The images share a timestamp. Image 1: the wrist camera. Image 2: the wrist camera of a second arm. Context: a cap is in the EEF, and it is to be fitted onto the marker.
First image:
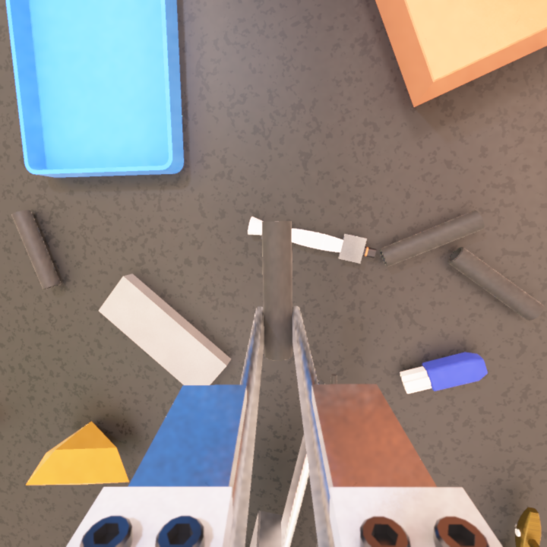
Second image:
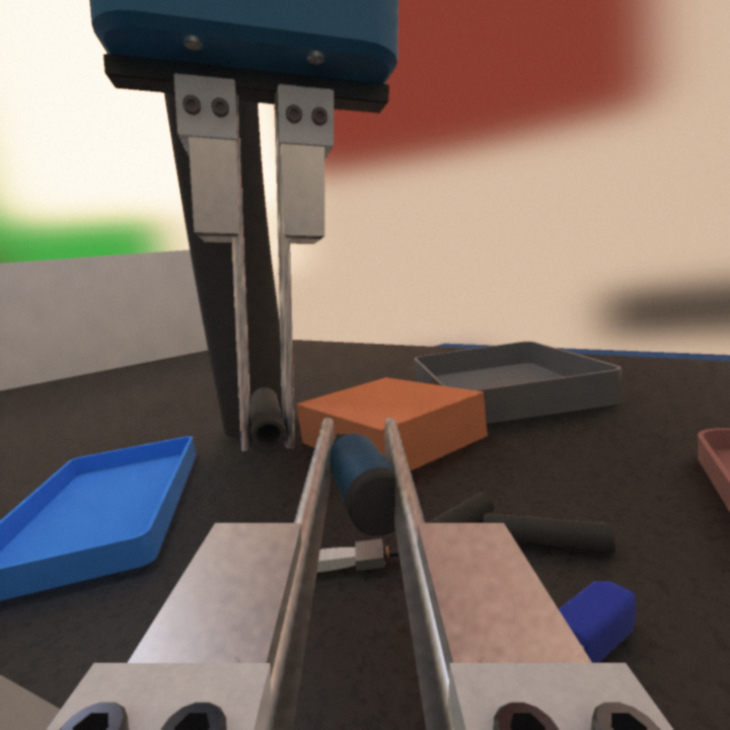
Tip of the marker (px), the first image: (333, 374)
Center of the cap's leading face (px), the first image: (278, 355)
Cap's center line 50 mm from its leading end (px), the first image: (276, 235)
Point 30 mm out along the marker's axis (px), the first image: (334, 305)
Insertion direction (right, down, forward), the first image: [0.02, 0.99, 0.16]
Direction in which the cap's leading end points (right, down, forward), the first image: [0.02, 0.99, 0.16]
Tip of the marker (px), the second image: (338, 435)
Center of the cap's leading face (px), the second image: (268, 436)
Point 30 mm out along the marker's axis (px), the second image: (325, 413)
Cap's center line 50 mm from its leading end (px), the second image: (264, 402)
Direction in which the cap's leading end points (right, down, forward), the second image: [0.23, 0.16, -0.96]
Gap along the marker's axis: 8 mm
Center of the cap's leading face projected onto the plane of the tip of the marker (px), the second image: (269, 444)
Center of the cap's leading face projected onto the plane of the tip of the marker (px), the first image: (278, 374)
